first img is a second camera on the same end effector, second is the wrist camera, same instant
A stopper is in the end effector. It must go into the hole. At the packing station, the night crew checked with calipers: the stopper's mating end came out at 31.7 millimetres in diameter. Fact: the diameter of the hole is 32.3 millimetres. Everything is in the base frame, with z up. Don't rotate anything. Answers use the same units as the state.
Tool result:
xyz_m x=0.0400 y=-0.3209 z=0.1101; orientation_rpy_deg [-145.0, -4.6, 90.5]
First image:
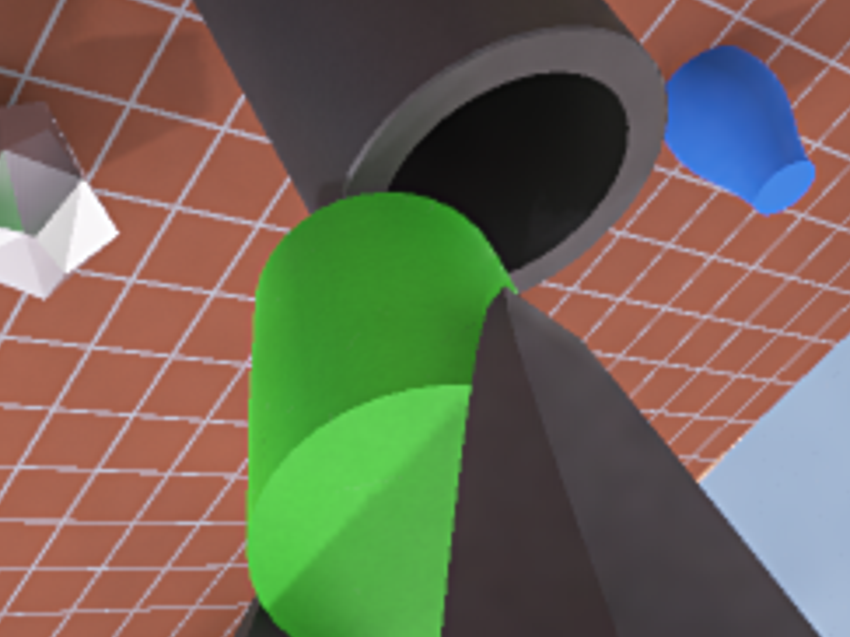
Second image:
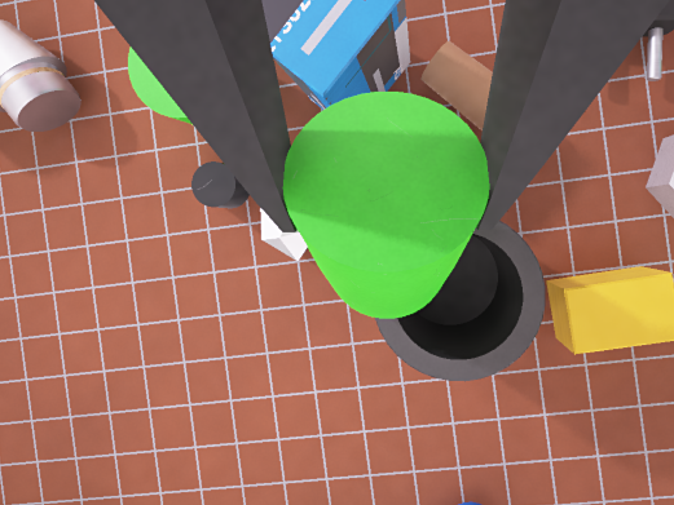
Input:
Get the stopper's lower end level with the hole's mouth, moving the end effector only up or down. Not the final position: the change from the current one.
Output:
x=0.0000 y=0.0000 z=-0.0061
